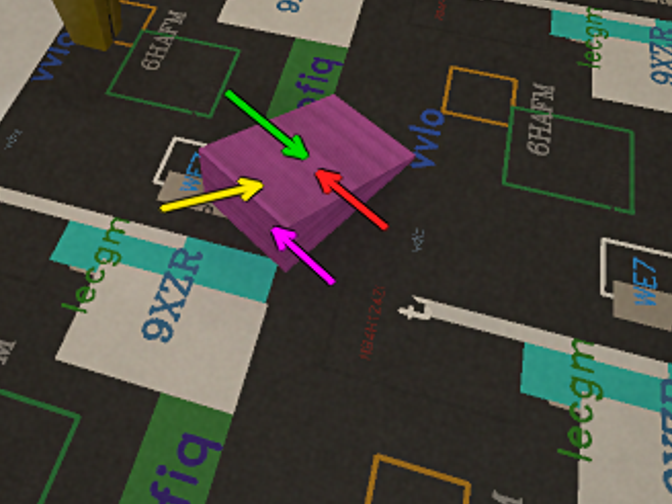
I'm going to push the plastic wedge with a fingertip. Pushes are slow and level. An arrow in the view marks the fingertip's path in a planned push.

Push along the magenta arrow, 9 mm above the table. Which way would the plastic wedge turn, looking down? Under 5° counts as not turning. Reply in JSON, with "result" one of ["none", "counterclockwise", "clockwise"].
{"result": "clockwise"}
